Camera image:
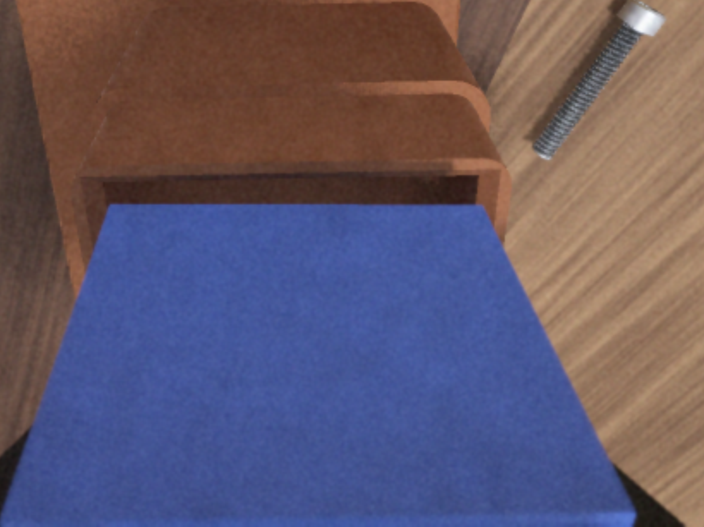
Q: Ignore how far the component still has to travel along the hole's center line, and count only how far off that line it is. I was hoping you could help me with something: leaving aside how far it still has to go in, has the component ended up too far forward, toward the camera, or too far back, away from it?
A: forward
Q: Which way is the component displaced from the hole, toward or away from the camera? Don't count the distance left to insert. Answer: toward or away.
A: toward
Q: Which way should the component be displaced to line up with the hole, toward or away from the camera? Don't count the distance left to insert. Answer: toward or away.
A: away
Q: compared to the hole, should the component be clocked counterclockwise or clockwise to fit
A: counterclockwise
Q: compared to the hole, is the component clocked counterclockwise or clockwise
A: clockwise
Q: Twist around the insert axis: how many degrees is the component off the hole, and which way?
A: 3°, clockwise
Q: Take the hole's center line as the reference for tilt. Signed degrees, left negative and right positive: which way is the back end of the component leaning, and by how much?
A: +2°
